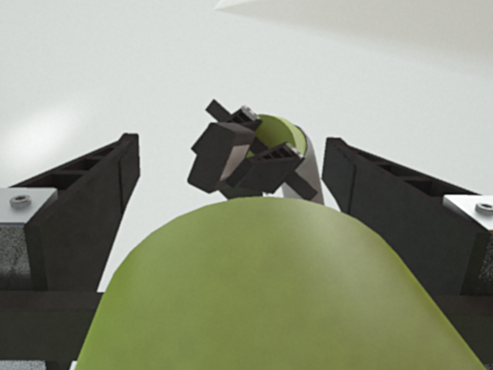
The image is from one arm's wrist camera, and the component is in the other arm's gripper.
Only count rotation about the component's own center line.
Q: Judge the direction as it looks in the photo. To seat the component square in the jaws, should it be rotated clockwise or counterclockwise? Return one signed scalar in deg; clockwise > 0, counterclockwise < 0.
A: 18
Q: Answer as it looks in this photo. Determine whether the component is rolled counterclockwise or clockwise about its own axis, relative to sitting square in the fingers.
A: Counterclockwise
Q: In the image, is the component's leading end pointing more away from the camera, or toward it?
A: Toward
